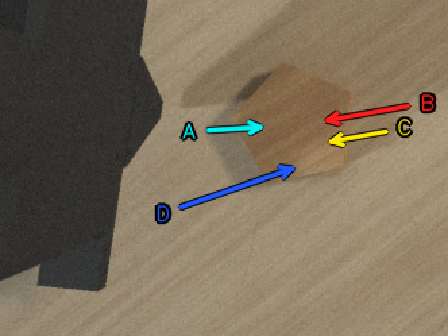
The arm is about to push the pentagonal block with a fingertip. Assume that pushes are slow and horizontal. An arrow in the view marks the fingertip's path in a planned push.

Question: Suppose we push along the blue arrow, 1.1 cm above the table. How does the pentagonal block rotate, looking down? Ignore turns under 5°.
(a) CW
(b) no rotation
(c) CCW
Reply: c
